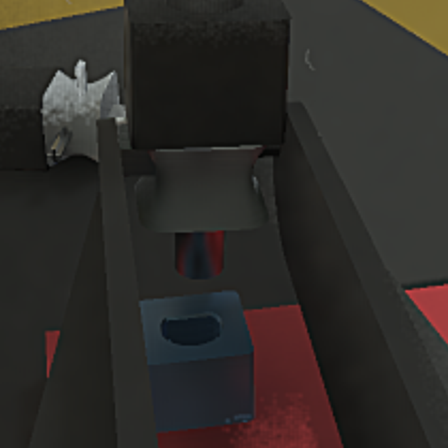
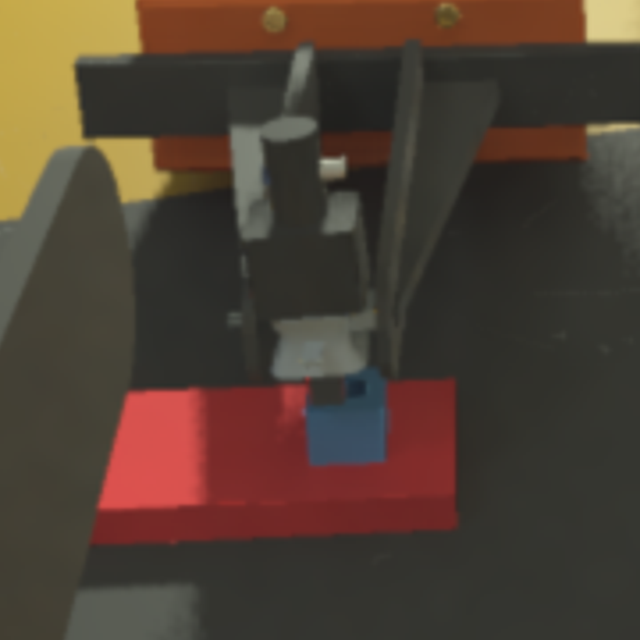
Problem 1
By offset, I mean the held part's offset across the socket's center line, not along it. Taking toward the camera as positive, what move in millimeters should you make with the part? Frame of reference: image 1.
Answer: 7.5 mm
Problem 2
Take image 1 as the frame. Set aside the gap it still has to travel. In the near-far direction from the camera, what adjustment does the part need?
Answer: Move it nearer the camera.
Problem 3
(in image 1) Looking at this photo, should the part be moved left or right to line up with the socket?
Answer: It should be moved left.
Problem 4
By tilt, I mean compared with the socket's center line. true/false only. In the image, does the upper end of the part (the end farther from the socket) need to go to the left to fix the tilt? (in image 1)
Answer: true
